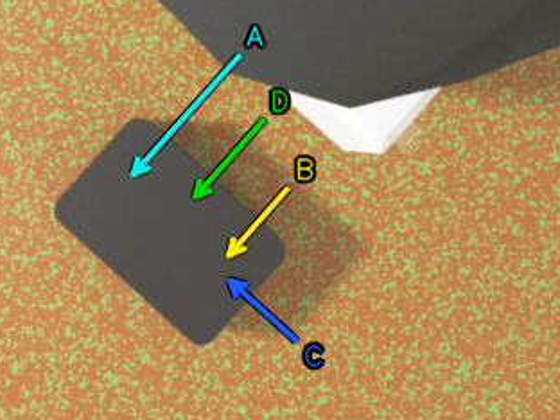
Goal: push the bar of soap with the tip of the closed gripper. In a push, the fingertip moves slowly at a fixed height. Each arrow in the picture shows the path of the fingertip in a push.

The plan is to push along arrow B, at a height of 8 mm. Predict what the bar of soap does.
It slides, and turns clockwise by about 25° (seen from above).
